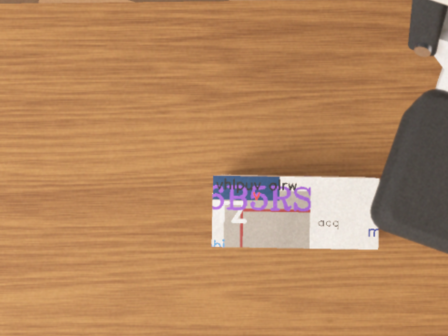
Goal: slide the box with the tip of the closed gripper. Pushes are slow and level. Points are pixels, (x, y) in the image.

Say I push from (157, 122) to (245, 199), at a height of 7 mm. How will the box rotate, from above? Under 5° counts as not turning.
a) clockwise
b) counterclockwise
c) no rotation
b
